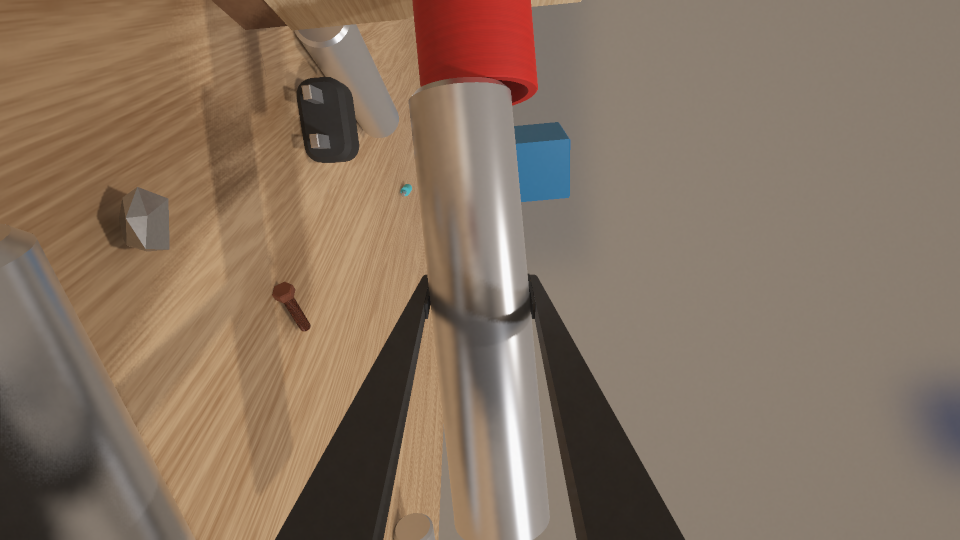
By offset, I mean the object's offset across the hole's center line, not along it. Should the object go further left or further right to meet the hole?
right
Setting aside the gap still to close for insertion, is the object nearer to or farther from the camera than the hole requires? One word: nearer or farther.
nearer
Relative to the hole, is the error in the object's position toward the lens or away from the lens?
Toward the lens
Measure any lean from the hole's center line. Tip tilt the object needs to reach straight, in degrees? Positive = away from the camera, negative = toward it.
+2°
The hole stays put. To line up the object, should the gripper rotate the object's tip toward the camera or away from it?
Rotate the tip 2° away from the camera.
